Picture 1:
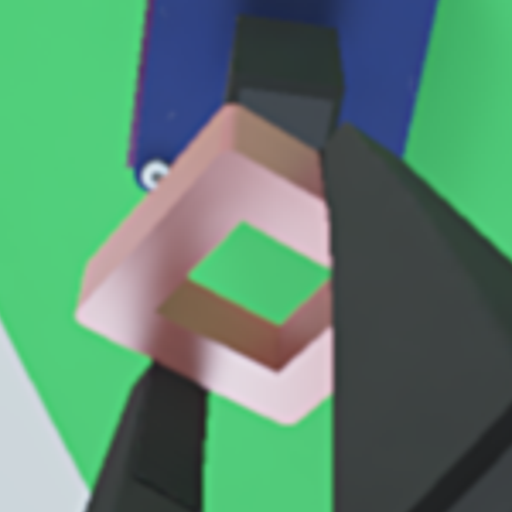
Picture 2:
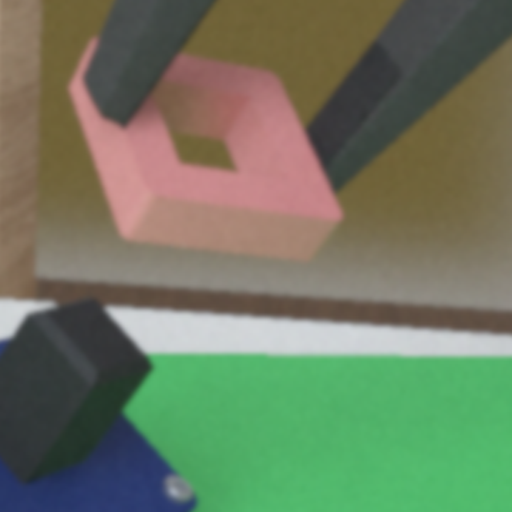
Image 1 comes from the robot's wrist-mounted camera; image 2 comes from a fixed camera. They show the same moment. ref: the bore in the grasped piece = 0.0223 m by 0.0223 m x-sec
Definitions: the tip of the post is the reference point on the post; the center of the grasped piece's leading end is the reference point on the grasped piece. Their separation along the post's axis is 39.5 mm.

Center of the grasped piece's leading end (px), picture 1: [263, 252]
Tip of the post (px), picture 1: [280, 136]
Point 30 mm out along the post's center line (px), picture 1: [280, 221]
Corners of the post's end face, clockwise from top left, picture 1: [241, 88], [333, 101], [317, 182], [227, 169]
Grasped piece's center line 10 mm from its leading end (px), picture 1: [261, 298]
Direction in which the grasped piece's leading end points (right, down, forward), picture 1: [0.03, -0.48, 0.88]
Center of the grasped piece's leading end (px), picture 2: [190, 173]
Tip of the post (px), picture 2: [96, 333]
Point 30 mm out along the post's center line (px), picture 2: [174, 221]
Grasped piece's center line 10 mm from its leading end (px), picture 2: [214, 132]
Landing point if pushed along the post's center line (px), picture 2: [87, 324]
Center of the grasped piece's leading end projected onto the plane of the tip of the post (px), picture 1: [265, 135]
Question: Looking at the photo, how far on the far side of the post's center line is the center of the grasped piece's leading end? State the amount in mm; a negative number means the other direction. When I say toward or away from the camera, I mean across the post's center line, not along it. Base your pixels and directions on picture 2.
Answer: 0.9
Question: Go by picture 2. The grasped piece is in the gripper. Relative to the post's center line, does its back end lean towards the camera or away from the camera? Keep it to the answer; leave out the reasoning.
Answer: Towards
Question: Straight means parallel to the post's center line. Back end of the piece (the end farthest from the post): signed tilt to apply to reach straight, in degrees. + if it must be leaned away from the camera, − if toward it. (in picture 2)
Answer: 9°
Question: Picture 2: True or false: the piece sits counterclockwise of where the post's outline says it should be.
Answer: False.
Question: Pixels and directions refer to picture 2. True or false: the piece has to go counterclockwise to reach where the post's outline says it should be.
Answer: True.
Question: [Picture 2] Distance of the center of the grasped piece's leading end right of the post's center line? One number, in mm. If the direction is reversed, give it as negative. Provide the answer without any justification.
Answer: -2.5
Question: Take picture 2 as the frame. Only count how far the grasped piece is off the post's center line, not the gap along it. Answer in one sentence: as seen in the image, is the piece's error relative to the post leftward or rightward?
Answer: Its error is leftward.
